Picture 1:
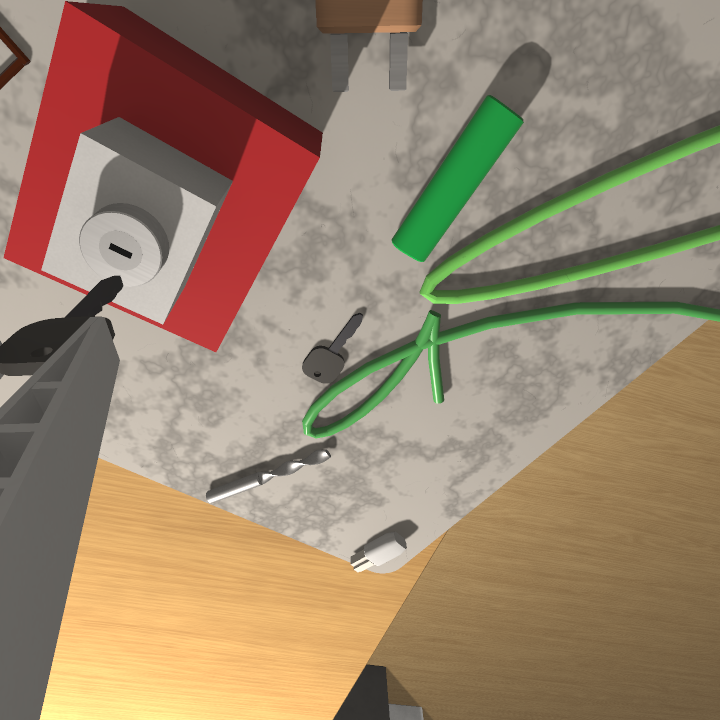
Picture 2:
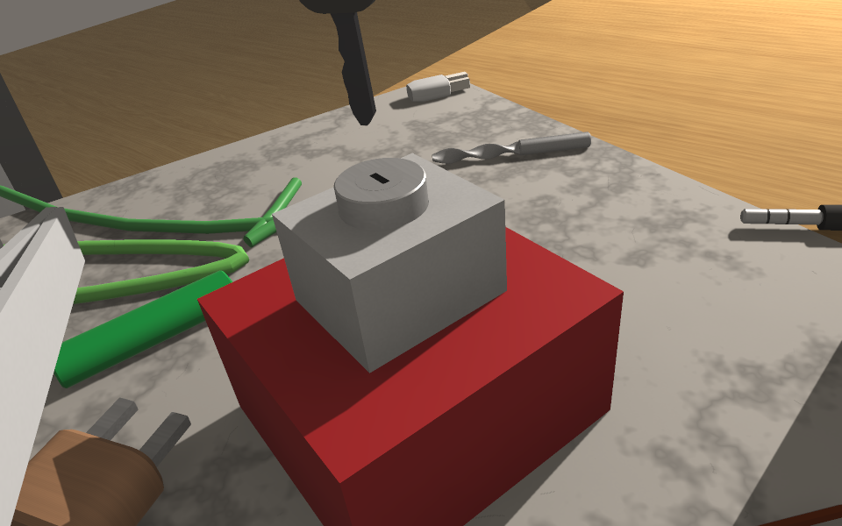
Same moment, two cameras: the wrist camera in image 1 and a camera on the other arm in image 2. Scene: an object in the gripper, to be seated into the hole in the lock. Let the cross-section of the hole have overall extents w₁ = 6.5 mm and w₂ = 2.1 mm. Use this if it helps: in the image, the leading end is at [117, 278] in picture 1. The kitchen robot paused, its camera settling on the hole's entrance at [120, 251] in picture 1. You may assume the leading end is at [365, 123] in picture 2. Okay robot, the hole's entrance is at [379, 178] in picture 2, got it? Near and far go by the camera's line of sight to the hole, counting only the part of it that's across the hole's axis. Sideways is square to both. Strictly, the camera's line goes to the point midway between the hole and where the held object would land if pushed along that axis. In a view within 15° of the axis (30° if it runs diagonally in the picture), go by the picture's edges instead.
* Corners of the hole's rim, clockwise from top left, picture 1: [110, 242], [132, 253], [130, 259], [108, 248]
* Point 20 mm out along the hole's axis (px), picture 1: [93, 279]
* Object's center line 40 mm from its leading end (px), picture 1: [51, 350]
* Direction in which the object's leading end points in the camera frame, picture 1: [-0.06, -0.51, 0.86]
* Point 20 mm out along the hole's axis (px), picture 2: [367, 103]
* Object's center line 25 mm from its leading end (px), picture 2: [343, 20]
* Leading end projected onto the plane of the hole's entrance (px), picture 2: [373, 171]
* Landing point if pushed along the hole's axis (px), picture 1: [133, 260]
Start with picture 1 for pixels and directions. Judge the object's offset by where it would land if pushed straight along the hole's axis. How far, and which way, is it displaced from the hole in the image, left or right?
4.2 mm right
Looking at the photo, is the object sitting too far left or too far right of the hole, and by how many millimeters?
Too far right, 4.2 mm
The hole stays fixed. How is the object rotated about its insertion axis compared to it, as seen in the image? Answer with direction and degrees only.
counterclockwise 33 degrees
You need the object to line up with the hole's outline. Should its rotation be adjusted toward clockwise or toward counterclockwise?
It should be adjusted toward clockwise.
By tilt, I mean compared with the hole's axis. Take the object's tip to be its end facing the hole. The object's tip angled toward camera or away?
away
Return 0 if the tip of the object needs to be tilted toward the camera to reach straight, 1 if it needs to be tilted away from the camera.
0
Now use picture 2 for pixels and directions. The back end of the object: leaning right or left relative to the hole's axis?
Left
